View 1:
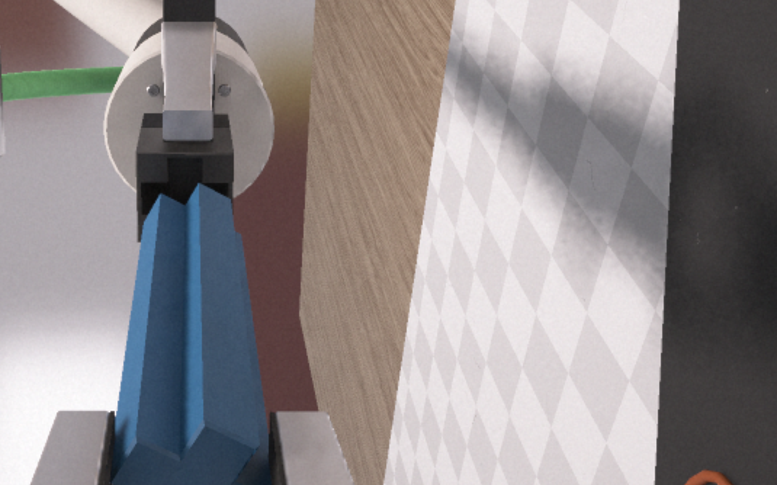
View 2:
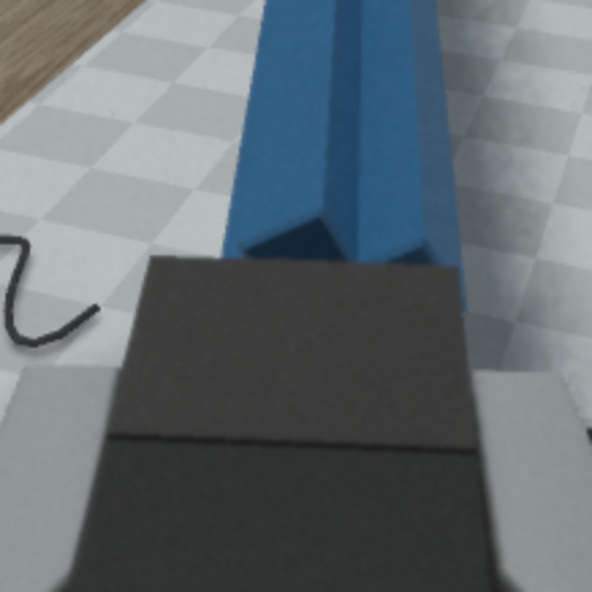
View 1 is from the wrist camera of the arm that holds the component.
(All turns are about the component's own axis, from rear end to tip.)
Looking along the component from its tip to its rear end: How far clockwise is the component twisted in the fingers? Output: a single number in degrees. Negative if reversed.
-29
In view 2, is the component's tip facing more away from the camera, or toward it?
toward
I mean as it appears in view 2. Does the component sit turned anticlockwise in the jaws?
yes
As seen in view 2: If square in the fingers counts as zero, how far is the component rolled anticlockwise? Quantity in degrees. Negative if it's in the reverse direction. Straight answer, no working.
29
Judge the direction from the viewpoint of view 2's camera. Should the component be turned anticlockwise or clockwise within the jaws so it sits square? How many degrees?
clockwise, 29°
